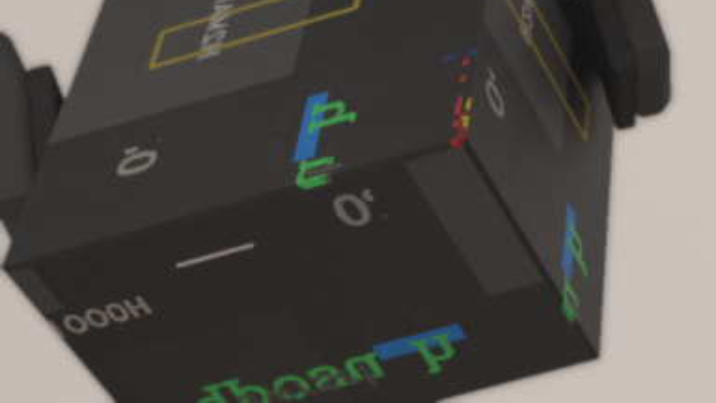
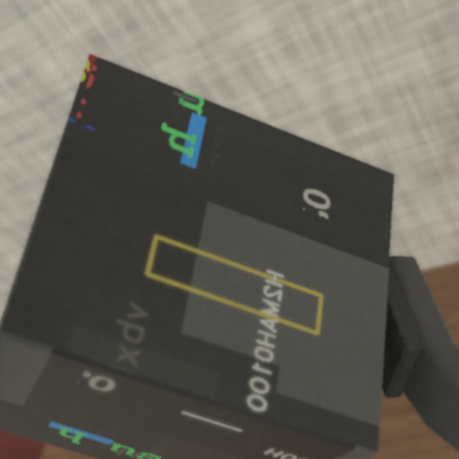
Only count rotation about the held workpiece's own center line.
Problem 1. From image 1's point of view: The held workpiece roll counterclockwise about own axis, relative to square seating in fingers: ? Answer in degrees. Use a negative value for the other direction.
16.9
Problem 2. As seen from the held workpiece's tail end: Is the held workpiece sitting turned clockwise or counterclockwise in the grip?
clockwise
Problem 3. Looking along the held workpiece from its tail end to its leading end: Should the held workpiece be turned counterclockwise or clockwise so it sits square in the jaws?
counterclockwise
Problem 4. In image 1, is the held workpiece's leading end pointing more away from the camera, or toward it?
toward
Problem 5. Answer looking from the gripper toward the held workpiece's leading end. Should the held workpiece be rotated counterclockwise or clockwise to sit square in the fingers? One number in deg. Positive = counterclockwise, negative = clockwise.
16.9
